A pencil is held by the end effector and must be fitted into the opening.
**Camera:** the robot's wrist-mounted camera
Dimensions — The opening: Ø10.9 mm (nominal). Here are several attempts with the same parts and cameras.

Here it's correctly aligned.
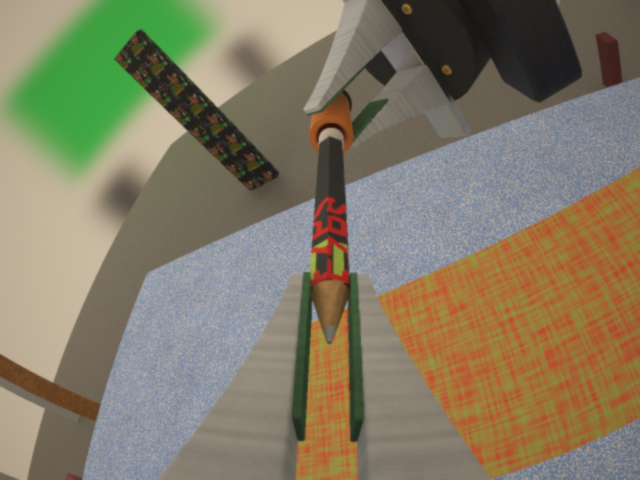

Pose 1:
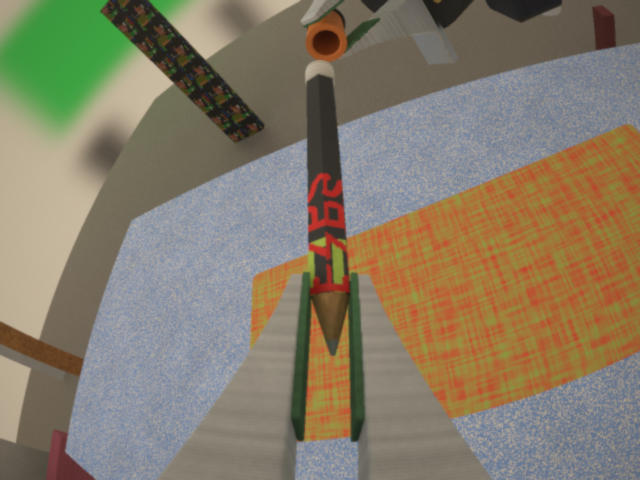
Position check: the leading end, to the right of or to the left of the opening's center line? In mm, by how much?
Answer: left, 2 mm

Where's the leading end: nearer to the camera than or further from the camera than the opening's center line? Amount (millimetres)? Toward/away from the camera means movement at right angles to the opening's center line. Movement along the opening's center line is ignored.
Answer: further, 1 mm

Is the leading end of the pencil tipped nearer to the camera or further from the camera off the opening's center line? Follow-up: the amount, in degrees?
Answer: nearer, 15.1°
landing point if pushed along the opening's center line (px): [320, 45]

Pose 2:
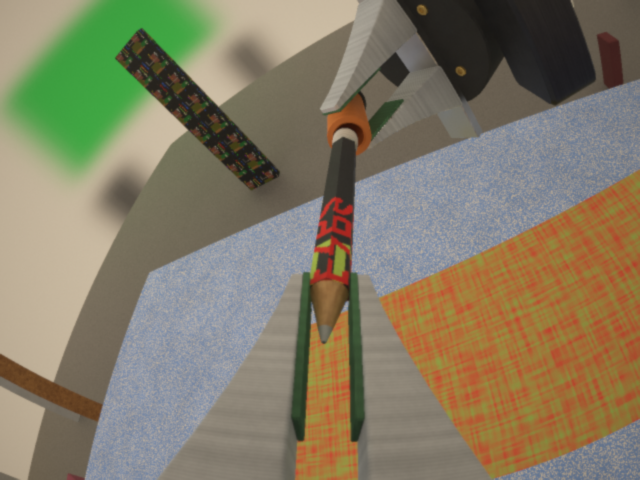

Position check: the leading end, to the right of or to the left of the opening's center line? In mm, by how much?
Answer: left, 2 mm

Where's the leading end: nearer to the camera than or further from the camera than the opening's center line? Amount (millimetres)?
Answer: 0 mm

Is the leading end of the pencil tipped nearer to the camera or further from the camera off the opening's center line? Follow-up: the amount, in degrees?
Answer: further, 0.6°
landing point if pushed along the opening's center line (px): [345, 137]

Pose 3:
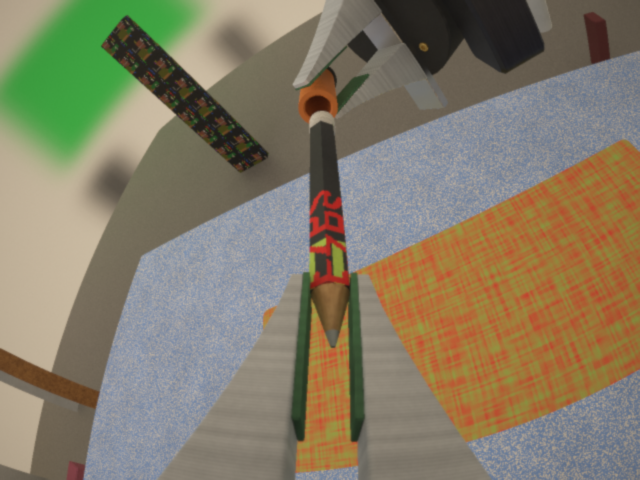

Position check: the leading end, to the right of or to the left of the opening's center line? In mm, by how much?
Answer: right, 1 mm

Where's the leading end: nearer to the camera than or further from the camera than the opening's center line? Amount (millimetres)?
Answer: nearer, 3 mm

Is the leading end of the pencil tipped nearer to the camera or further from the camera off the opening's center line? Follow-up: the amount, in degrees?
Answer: nearer, 2.3°
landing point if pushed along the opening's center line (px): [321, 100]

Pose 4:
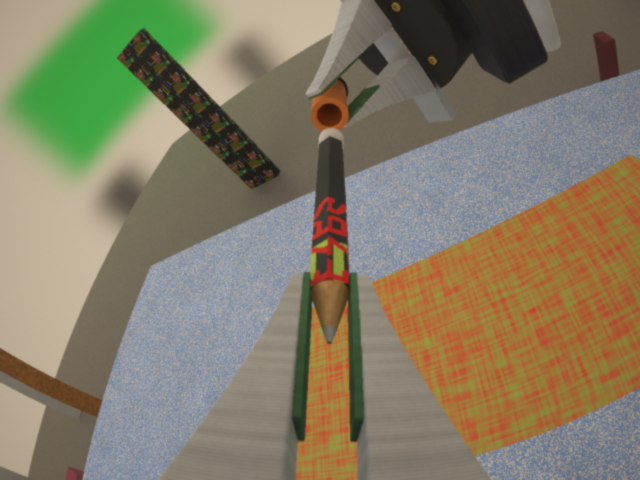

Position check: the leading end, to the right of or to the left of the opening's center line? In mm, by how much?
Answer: right, 1 mm

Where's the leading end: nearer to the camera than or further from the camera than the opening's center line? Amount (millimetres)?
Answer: 0 mm

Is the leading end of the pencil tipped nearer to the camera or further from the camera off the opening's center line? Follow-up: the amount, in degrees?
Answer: 0.0°
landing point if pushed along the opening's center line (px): [331, 115]

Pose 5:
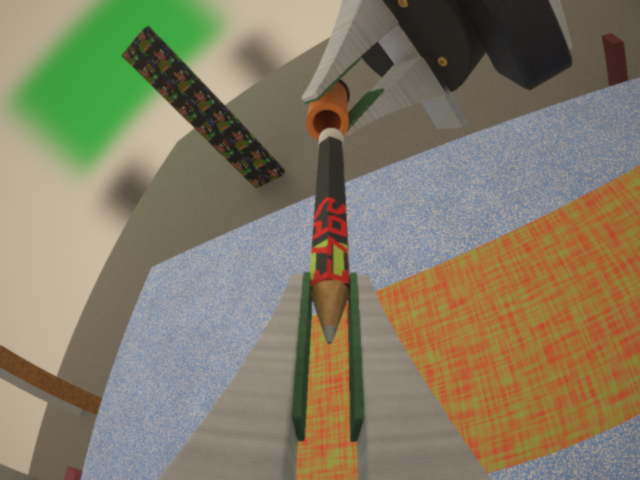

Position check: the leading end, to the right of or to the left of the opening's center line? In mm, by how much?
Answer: right, 2 mm

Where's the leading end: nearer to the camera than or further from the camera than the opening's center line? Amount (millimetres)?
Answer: further, 3 mm

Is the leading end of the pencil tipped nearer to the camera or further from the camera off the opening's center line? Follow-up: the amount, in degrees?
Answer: further, 0.2°
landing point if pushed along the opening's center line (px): [331, 130]

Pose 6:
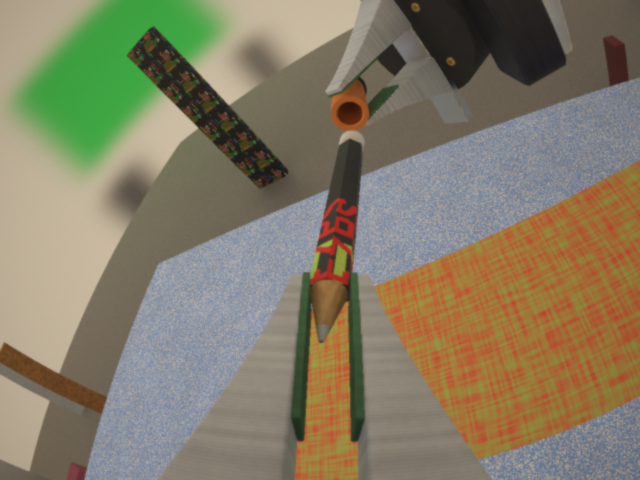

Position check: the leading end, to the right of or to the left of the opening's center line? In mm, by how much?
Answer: 0 mm

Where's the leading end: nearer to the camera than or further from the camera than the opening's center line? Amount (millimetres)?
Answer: further, 2 mm

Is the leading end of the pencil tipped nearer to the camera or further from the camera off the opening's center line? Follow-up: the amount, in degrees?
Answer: further, 0.8°
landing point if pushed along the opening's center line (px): [350, 117]

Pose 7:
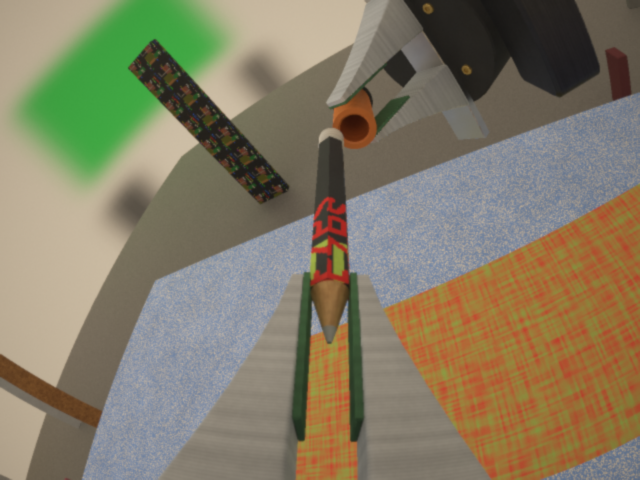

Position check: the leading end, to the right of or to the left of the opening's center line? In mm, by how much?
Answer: left, 9 mm

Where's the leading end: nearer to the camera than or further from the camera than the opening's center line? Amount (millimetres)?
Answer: further, 3 mm

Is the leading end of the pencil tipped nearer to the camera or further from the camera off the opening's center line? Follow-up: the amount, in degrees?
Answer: nearer, 2.7°
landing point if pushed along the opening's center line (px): [331, 136]
